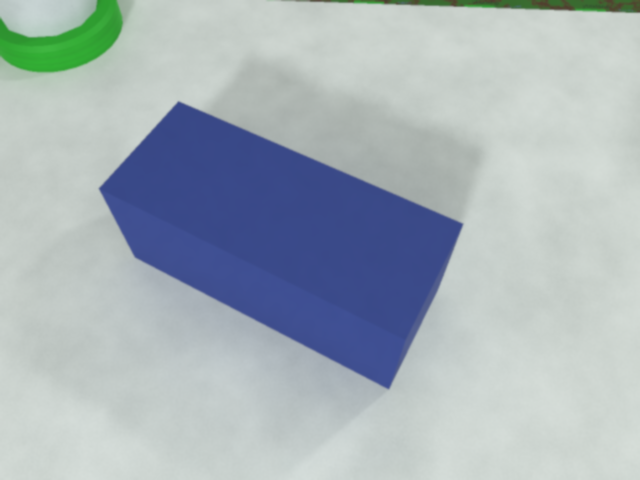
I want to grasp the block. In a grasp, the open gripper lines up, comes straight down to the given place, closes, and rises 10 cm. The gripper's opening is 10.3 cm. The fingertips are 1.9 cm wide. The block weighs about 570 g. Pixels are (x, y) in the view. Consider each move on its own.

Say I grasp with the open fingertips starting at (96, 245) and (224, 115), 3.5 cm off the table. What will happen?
It swings in the fingers, since they grip too far from its center of mass.

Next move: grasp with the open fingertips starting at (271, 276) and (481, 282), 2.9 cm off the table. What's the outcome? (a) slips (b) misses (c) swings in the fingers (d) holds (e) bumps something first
e

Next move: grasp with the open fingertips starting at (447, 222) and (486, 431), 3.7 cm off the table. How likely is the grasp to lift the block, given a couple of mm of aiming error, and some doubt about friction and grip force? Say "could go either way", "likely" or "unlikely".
unlikely

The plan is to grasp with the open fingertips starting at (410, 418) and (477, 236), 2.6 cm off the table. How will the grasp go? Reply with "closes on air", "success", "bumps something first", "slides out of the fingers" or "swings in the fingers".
slides out of the fingers

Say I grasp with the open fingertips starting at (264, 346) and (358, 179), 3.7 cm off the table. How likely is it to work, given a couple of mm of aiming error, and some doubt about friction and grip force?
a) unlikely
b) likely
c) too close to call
b

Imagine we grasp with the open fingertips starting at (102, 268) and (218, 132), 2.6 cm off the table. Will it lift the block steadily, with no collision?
No.
